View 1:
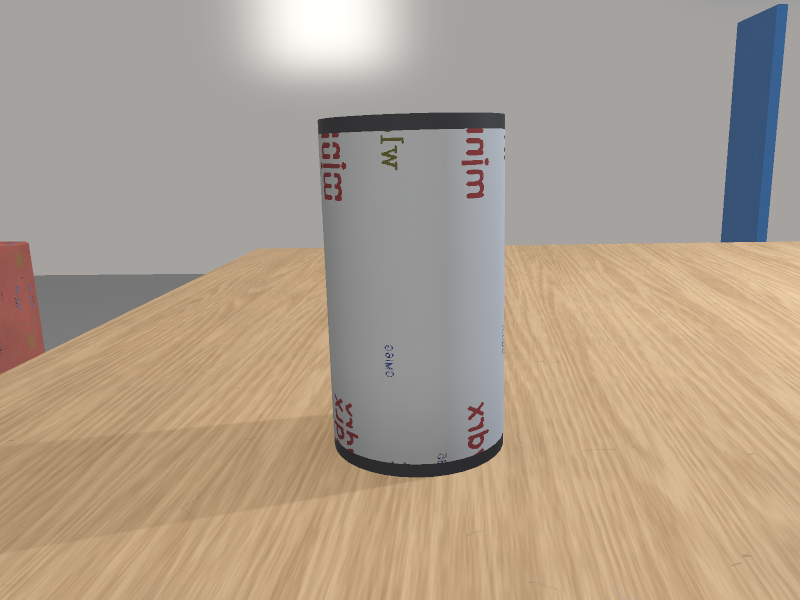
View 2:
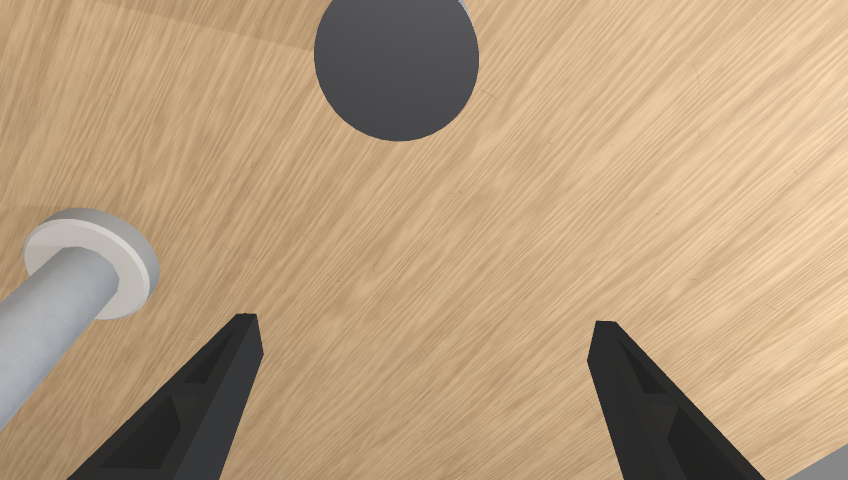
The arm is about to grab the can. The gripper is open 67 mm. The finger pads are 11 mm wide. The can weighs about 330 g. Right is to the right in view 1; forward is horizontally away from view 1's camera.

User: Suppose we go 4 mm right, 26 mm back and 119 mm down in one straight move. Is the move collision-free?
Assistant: Yes.
